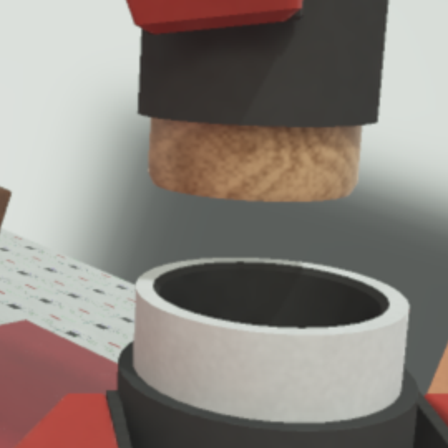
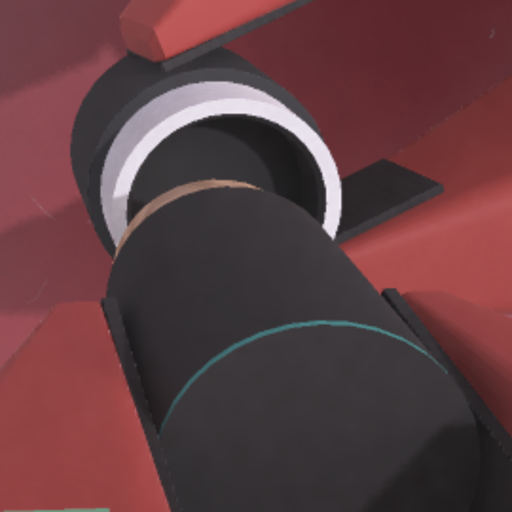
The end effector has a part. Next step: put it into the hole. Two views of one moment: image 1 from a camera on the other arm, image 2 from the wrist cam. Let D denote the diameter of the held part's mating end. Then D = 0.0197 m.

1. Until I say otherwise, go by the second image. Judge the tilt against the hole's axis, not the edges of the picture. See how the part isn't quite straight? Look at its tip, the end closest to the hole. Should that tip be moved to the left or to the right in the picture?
Left
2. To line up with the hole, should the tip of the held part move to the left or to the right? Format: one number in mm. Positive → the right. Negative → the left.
4
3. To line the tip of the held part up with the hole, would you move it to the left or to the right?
right
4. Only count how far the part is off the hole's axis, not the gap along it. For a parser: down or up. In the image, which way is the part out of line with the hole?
down
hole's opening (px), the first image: (267, 291)
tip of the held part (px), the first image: (249, 185)
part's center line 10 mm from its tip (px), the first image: (256, 83)
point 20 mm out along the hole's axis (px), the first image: (281, 80)
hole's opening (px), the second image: (226, 210)
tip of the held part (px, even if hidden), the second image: (209, 269)
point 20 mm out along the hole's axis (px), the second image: (284, 286)
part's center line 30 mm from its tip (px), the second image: (294, 431)
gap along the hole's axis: 9 mm
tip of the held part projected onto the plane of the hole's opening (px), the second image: (188, 235)
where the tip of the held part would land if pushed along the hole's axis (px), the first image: (243, 277)
